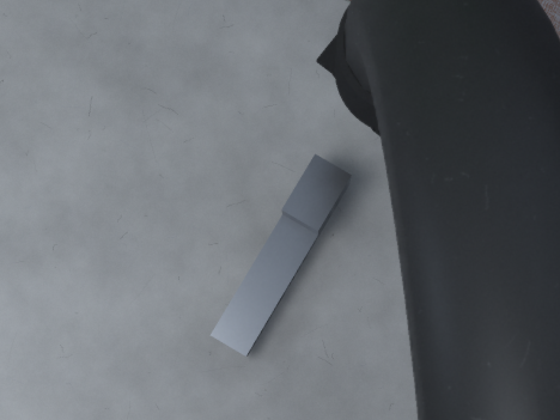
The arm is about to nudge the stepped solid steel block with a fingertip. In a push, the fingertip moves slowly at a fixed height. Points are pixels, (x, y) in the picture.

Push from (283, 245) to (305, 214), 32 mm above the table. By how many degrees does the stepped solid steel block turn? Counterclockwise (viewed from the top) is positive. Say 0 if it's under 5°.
0

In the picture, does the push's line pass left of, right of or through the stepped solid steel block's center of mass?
Through it

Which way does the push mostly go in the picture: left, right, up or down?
up
